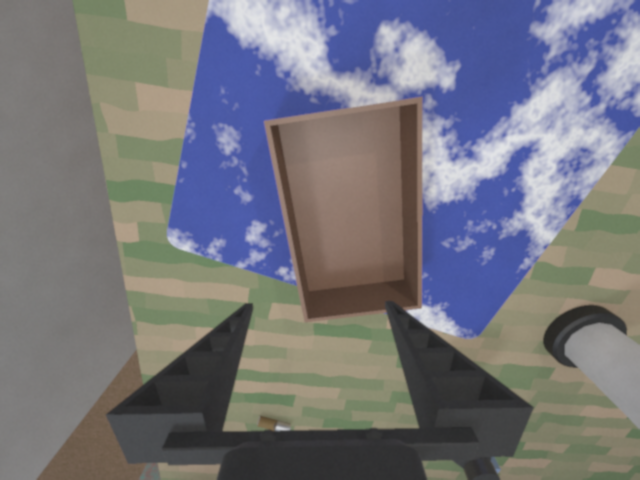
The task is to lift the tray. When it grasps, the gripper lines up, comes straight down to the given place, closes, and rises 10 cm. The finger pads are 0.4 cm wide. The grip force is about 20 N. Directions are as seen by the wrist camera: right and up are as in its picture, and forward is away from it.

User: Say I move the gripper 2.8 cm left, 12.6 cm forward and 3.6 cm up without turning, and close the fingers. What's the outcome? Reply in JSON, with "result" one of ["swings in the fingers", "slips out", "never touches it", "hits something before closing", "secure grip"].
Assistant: {"result": "secure grip"}

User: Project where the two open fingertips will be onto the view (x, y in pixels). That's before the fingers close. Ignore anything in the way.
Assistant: (254, 243) and (331, 242)

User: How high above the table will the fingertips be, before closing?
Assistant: 2.5 cm

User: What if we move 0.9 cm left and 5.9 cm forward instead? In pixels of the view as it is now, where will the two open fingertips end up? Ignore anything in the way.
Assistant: (259, 288) and (357, 287)

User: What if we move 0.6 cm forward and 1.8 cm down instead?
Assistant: (254, 332) and (382, 330)

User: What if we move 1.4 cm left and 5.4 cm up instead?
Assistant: (229, 215) and (361, 213)

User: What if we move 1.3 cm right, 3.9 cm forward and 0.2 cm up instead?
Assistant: (282, 290) and (390, 289)
